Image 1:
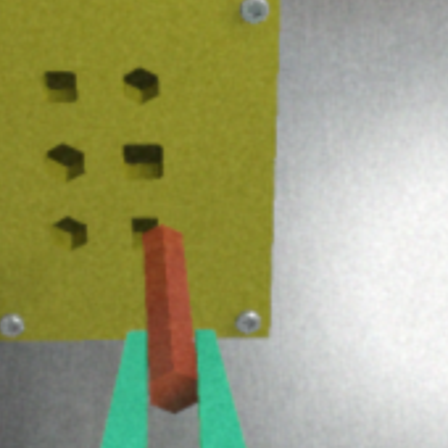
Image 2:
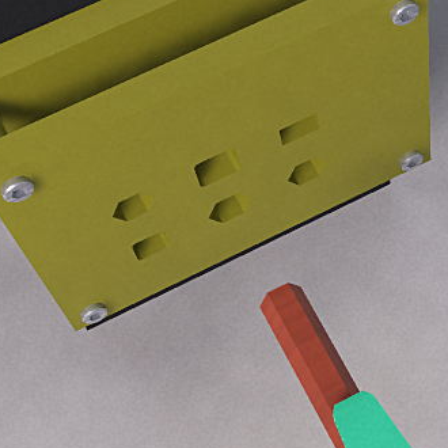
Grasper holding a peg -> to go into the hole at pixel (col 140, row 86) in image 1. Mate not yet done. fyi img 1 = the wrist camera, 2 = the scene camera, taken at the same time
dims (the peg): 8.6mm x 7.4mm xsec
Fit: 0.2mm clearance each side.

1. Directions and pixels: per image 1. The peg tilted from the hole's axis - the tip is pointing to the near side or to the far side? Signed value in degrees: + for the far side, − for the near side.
0.1

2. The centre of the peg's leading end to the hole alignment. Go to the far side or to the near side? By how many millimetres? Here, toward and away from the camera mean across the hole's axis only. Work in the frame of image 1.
near side, 17 mm

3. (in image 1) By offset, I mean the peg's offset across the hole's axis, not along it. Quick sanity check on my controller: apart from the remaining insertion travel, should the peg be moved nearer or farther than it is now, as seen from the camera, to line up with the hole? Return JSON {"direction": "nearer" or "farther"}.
{"direction": "nearer"}

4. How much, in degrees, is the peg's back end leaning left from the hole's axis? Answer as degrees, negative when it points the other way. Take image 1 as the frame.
-2.4

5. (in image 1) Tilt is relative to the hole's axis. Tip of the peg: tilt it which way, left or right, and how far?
2.4° to the right
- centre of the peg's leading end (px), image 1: [162, 243]
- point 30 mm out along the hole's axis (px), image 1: [137, 156]
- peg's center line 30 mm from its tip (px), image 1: [170, 351]
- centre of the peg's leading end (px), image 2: [280, 296]
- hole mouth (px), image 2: [133, 207]
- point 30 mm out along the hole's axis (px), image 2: [195, 329]
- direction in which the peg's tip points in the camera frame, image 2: [-0.47, -0.76, 0.44]
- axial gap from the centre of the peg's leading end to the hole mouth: 34 mm
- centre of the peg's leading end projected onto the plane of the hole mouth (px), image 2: [206, 160]
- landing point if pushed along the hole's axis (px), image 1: [162, 154]

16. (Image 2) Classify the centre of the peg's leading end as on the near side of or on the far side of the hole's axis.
near side

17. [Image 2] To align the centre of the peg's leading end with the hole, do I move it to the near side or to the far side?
far side

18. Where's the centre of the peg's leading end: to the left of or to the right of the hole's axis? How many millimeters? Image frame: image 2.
right, 17 mm
